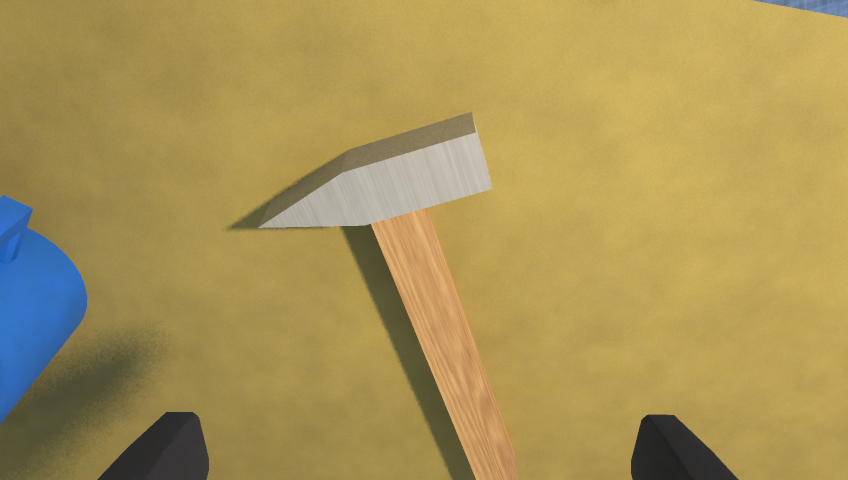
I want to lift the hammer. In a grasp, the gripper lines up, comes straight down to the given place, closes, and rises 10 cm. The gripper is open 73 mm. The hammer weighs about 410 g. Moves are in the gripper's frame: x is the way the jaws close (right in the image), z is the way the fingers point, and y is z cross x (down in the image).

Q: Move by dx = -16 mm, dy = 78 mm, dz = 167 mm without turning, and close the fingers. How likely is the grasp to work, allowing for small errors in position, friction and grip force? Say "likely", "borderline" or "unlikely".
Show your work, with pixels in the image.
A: Open fingertips: (309, 279) and (465, 280)
Their height above the table: 8 mm
Way in: clear.
The fingers overlap it by 10 mm from their tips.
Width at the pads: 23 mm
Once gripped, the pads press on it head-on.
Weight: about 410 g
Center of mass: (399, 200), 44 mm horizontally from the middle of where it's gripped
The pads can hold that.
Answer: likely
